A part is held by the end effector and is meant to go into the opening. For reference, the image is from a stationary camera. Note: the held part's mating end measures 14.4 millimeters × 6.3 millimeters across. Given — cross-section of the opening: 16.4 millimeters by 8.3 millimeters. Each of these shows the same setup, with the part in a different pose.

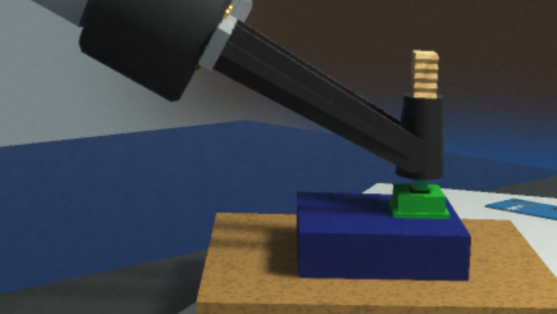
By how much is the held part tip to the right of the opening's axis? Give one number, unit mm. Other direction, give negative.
0

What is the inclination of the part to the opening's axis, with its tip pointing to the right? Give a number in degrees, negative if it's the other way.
0
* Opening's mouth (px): [418, 190]
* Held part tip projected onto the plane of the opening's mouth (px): [418, 190]

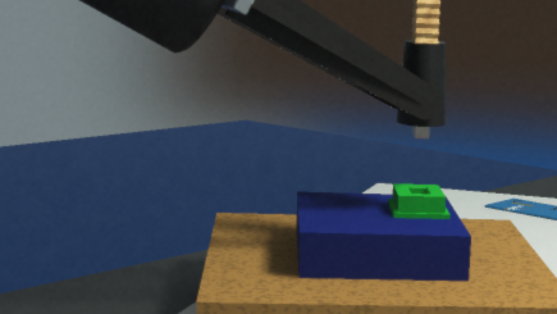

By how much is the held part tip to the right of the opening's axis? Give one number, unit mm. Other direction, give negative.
0

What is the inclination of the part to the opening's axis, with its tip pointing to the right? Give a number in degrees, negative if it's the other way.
0
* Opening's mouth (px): [418, 190]
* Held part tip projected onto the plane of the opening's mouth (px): [418, 190]

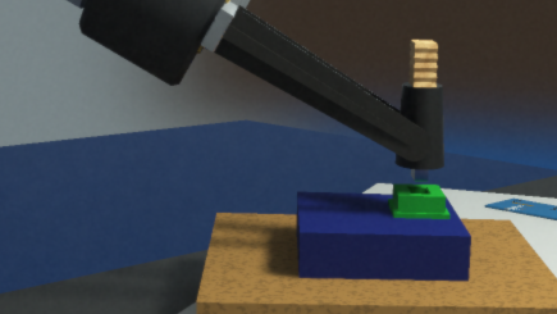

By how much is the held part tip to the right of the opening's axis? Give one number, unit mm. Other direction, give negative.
0

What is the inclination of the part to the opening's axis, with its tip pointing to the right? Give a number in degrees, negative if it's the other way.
1
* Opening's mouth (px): [418, 190]
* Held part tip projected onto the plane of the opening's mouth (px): [418, 190]

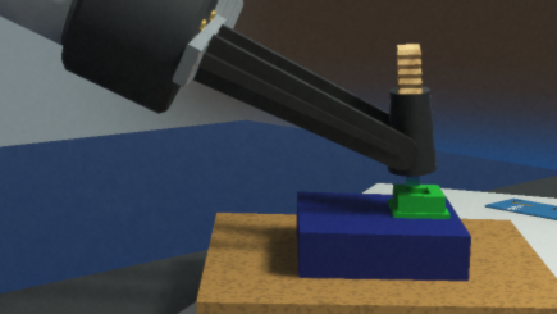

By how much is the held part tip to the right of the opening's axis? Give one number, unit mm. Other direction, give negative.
-3

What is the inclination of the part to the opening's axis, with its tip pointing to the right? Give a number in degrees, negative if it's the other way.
4
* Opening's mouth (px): [418, 190]
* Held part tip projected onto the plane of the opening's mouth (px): [412, 190]

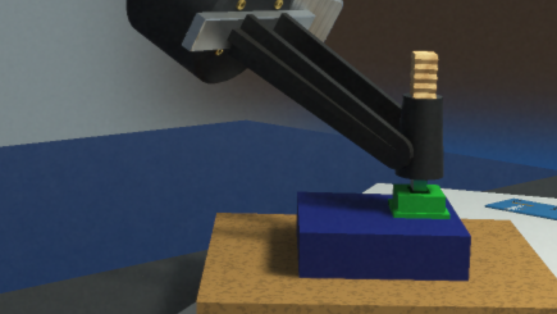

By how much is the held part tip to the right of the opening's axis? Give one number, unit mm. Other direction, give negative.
0

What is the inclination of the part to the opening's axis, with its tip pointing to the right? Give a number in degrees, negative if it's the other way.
0
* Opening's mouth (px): [418, 190]
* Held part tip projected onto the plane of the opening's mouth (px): [418, 190]

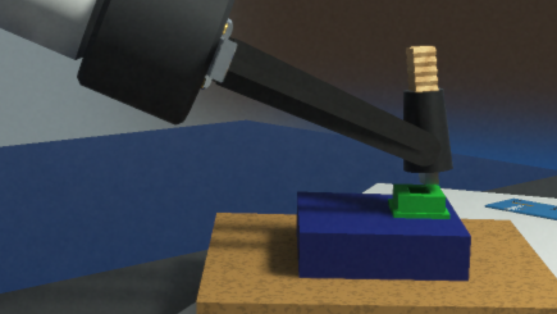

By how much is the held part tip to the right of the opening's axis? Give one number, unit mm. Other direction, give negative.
5

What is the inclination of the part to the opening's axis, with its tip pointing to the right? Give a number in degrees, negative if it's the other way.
6
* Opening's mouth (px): [418, 190]
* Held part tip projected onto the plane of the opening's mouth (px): [428, 190]

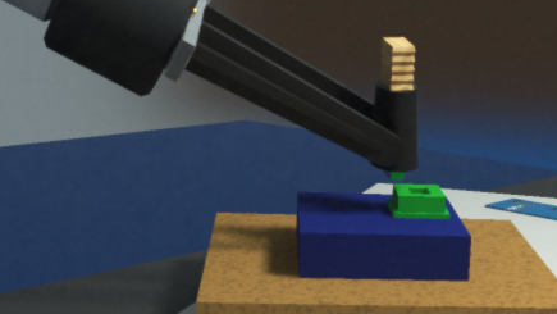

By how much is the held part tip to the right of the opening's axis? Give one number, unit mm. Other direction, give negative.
-12

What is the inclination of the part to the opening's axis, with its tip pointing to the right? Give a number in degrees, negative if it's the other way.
0
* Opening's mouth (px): [418, 190]
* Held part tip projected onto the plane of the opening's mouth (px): [392, 189]

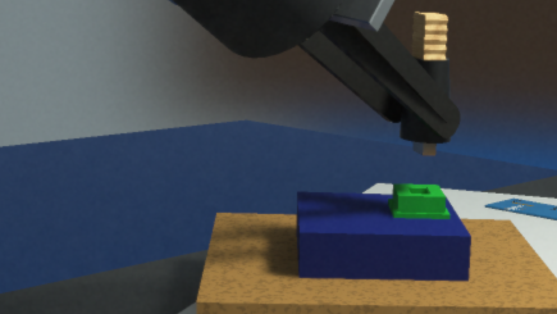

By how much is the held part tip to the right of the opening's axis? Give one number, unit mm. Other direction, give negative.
2

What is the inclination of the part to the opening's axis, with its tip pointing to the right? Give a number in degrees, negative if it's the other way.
0
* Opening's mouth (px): [418, 190]
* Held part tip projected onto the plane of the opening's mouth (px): [422, 192]
